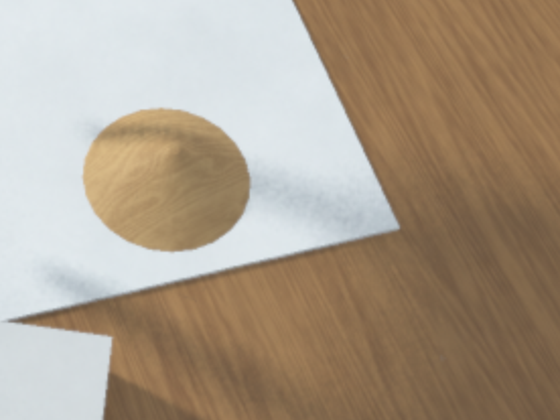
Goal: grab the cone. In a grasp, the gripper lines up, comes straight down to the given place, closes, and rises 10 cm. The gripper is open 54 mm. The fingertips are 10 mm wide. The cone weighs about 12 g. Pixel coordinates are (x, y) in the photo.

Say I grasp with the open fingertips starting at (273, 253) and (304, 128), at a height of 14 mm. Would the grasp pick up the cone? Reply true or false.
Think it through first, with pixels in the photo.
Way in: clear.
Between the pads: nothing. They close 28 mm to the side of it.
Answer: false
